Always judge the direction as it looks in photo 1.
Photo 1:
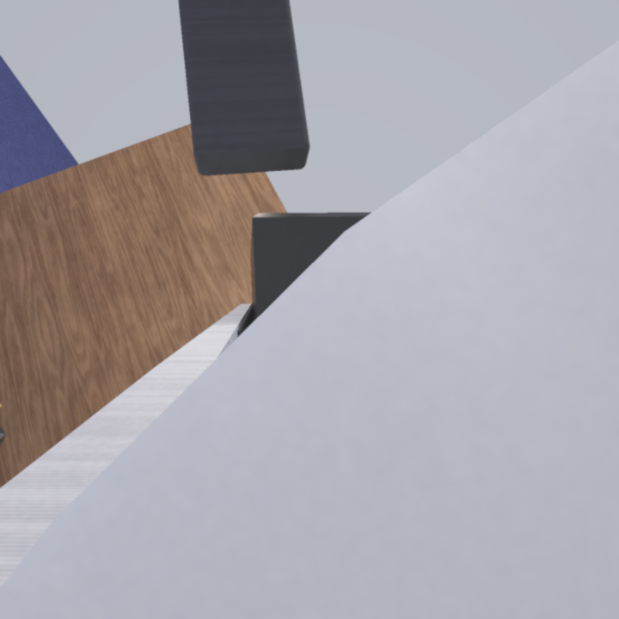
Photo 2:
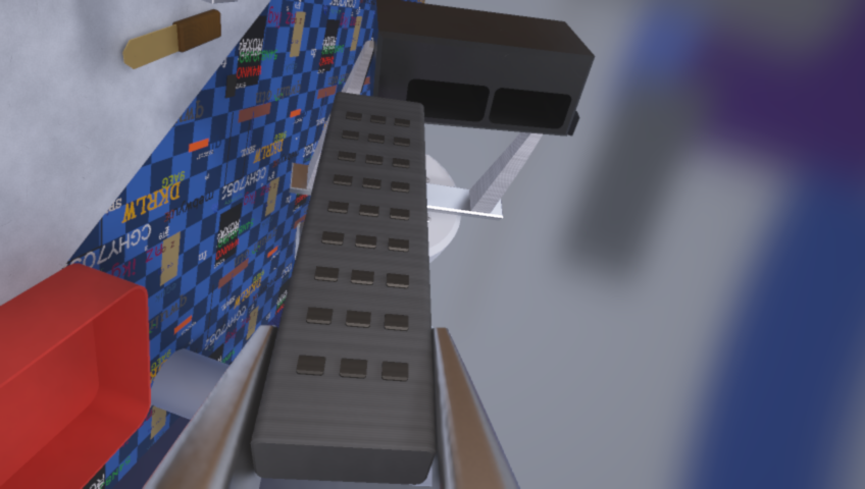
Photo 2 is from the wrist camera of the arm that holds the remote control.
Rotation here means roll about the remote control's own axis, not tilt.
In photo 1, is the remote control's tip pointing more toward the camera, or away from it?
Toward
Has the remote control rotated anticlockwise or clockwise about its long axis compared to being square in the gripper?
Anticlockwise
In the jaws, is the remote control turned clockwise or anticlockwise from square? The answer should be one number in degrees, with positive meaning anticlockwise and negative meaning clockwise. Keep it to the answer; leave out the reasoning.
6
